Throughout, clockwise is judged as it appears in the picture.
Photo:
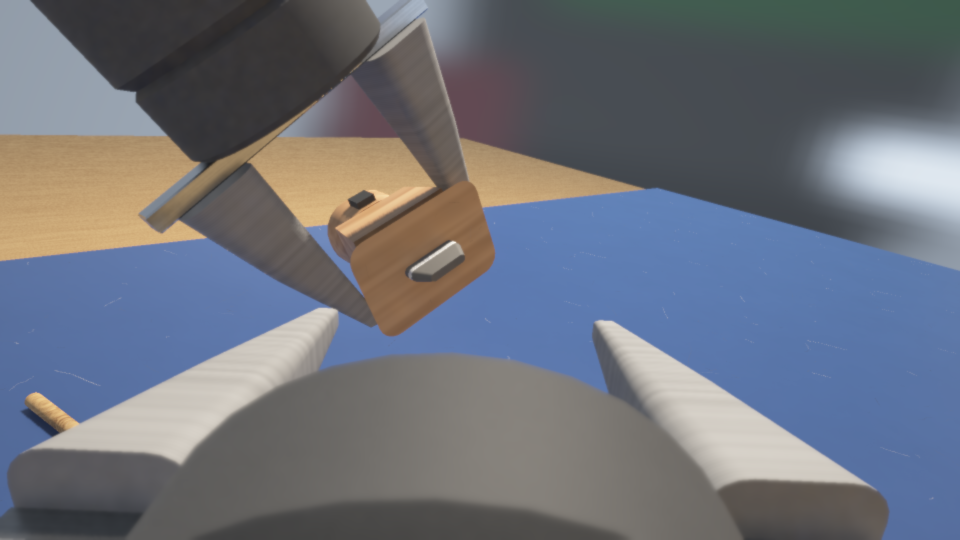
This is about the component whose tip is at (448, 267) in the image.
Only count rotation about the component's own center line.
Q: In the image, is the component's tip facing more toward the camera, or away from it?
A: toward
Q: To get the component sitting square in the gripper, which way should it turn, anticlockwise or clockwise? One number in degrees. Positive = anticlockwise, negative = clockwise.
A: 12
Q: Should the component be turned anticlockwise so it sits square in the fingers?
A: yes
